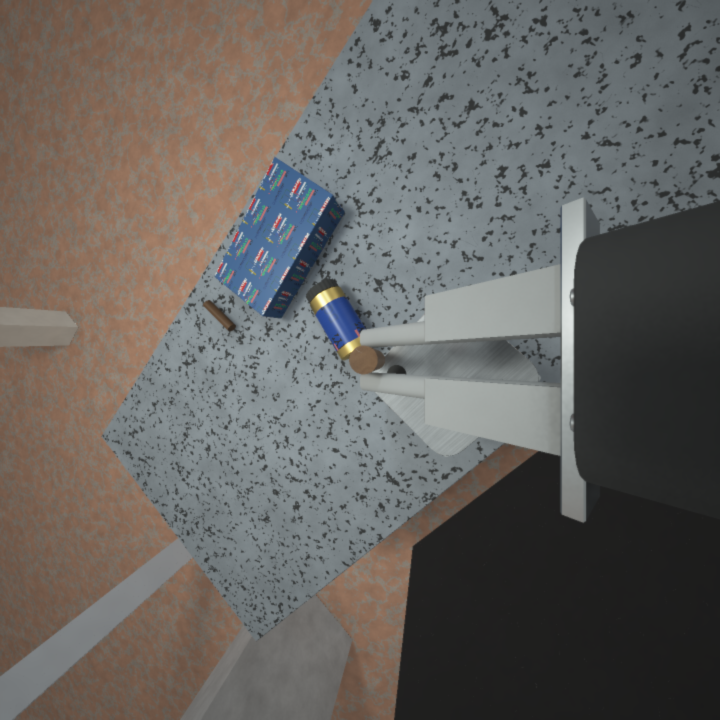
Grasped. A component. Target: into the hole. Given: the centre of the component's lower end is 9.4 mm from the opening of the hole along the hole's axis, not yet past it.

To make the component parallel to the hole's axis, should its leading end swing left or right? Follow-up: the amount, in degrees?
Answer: 7° right
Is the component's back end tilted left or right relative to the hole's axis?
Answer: Right
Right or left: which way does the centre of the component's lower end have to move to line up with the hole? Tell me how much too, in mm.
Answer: 15.8 mm right
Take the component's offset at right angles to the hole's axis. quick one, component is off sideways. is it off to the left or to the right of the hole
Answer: to the left
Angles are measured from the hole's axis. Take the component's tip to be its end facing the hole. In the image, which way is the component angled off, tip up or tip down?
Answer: Tip down
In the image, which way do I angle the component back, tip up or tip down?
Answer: Tip up
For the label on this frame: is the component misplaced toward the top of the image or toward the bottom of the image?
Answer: Top
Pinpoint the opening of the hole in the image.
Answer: (396, 374)
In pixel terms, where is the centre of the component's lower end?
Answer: (375, 359)
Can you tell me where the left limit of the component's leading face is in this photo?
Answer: (365, 359)
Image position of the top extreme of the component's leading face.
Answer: (375, 350)
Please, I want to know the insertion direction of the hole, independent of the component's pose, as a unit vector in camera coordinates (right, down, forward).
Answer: [0.28, -0.08, 0.96]
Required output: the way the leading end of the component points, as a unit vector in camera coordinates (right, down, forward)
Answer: [0.16, 0.00, 0.99]
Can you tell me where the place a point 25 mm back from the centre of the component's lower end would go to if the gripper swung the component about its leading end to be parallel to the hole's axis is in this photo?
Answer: (367, 362)
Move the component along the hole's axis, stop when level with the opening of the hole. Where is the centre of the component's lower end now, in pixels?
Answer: (377, 359)
